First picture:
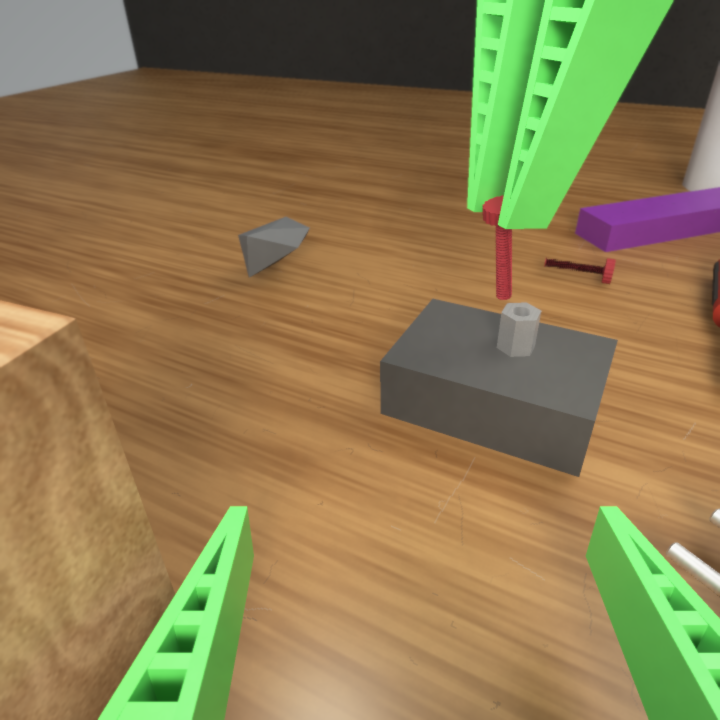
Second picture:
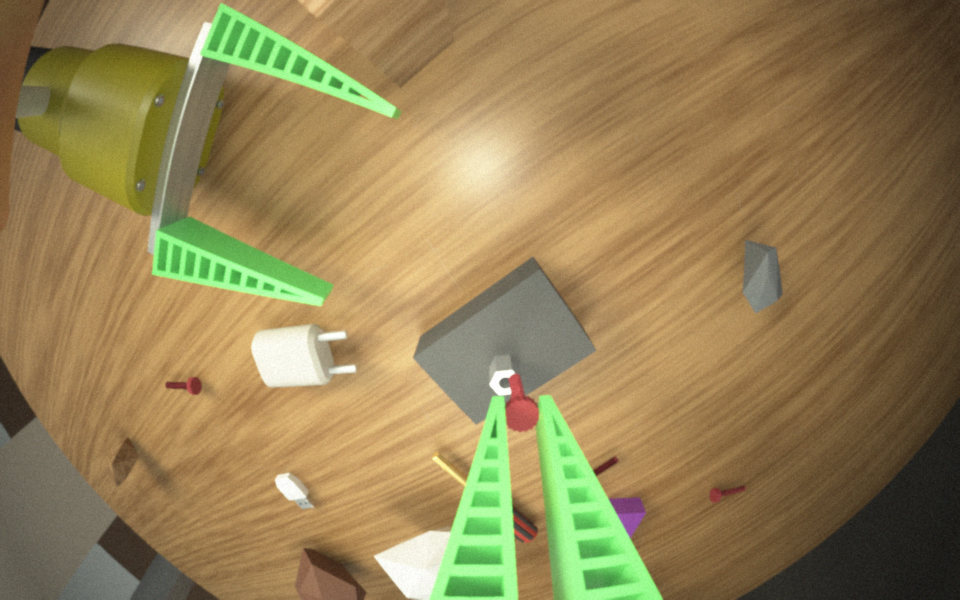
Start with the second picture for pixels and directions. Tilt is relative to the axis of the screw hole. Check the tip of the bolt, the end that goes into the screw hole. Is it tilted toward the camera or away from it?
Away from it
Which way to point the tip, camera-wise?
Toward the camera.
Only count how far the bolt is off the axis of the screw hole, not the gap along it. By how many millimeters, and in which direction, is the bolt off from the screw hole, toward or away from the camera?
5 mm toward the camera
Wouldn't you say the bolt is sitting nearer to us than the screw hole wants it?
Yes
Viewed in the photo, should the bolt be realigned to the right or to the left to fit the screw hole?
Left
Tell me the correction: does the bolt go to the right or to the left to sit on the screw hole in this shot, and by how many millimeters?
To the left, 4 millimeters
